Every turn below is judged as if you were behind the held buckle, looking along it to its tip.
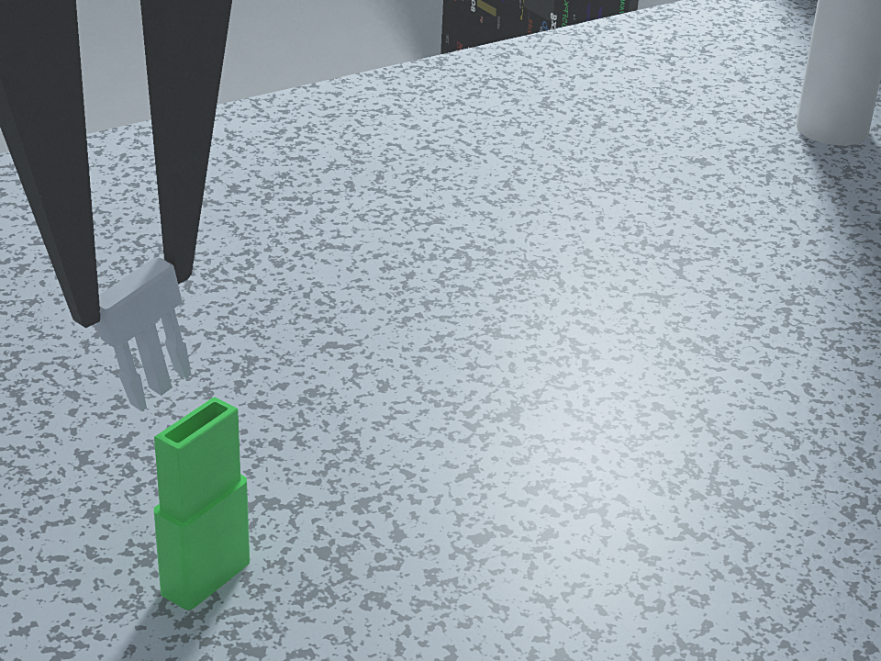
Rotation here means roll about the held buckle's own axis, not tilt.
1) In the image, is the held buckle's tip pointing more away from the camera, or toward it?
Away
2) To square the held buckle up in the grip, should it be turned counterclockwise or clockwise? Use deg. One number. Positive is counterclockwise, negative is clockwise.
0
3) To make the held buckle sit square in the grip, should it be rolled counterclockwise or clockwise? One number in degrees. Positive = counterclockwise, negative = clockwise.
0
